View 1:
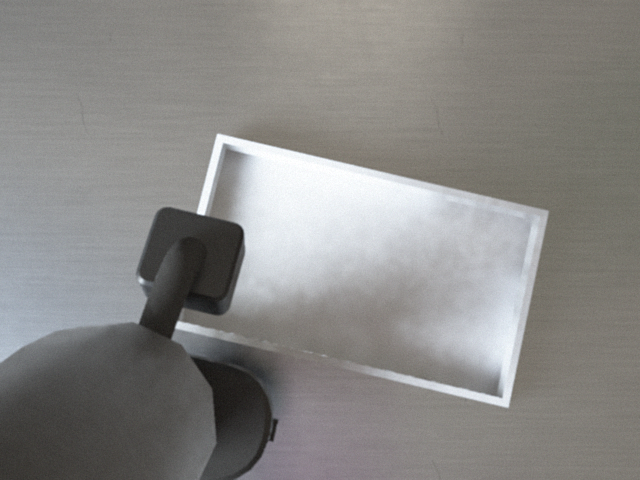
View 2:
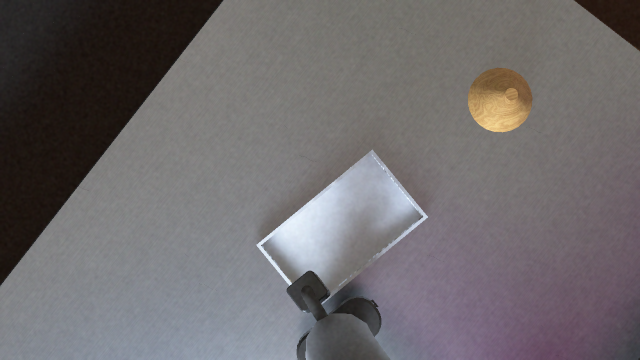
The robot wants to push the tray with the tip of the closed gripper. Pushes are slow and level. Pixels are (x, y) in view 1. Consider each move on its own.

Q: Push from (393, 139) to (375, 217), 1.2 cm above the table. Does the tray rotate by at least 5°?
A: No

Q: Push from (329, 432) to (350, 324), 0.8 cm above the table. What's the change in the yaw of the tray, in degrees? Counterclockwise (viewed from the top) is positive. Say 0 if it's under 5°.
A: 0

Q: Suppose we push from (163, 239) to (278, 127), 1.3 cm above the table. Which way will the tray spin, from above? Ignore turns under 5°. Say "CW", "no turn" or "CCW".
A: CW

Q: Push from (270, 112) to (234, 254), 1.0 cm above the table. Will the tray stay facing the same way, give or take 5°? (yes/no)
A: no

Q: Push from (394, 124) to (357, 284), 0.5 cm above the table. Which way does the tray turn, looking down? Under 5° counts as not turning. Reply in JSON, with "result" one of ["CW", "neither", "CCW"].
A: {"result": "neither"}

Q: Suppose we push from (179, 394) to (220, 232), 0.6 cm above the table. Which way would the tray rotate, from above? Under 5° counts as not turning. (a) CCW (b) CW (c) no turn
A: b

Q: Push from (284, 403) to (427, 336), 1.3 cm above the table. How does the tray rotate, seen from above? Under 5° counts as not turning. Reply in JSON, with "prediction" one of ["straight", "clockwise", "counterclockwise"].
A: {"prediction": "counterclockwise"}

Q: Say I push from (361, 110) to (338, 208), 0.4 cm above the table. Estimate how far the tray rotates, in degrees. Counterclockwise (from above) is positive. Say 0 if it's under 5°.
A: 8

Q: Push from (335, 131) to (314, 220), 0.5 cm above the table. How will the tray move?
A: It slides, and turns counterclockwise by about 15° (seen from above).
